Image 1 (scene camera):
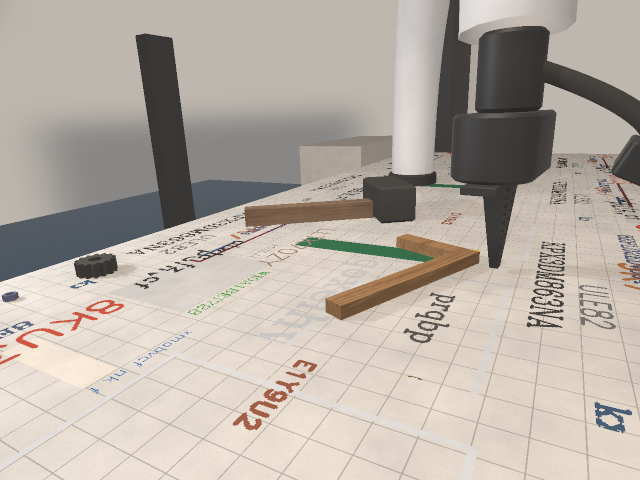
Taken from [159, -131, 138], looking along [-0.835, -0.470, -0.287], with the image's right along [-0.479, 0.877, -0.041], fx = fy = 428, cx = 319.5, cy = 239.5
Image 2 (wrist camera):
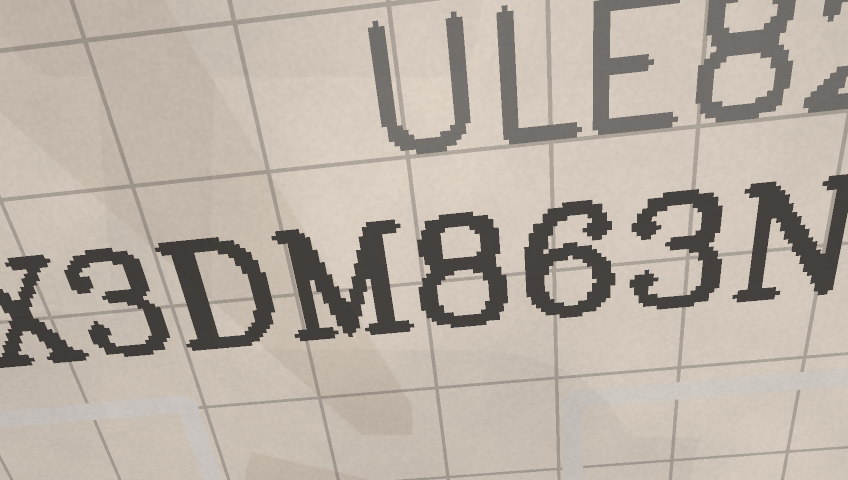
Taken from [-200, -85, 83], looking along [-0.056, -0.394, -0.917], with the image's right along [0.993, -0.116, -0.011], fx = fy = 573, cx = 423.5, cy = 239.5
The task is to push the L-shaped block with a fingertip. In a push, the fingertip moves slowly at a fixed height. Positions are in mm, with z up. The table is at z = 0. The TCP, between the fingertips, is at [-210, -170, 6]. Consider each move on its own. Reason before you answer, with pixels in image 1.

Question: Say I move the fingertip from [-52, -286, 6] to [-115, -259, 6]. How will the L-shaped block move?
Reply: Center of mass: [417, 268]
Path: [275, 319] to [353, 291]
Looking along the push, its line passes 1 mm left of the center of mass.
That leaves almost no lever to turn it.
Answer: It slides along with almost no turn.

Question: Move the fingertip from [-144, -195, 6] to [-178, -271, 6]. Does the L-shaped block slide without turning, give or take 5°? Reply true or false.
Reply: Center of mass: [417, 268]
Path: [446, 289] to [368, 262]
Looking along the push, its line passes 22 mm left of the center of mass.
Pushing on the left turns it clockwise.
Answer: false

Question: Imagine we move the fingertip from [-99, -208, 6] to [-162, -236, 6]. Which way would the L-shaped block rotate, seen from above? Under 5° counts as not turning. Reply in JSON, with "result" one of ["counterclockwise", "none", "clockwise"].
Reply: Center of mass: [417, 268]
Path: [411, 311] to [400, 274]
Looking along the push, its line passes 16 mm left of the center of mass.
Pushing on the left turns it clockwise.
Answer: {"result": "clockwise"}

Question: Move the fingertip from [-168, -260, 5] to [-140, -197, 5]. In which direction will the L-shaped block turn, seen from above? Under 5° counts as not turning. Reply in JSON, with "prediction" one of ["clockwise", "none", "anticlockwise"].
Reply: Center of mass: [417, 268]
Path: [376, 269] to [441, 293]
Looking along the push, its line passes 26 mm right of the center of mass.
Pushing on the right turns it counterclockwise.
Answer: {"prediction": "anticlockwise"}

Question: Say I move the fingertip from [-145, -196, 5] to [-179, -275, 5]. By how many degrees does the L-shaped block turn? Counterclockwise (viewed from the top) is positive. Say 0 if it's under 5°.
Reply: Center of mass: [417, 268]
Path: [444, 290] to [365, 262]
Looking along the push, its line passes 22 mm left of the center of mass.
Pushing on the left turns it clockwise.
Answer: -38

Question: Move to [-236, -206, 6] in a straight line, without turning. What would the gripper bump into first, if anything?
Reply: Path of the gripper's tip: [494, 266] to [457, 252]
Height above the table: 6 mm to 6 mm
After 19 mm, a finger hits the L-shaped block at [476, 252].
Answer: The L-shaped block
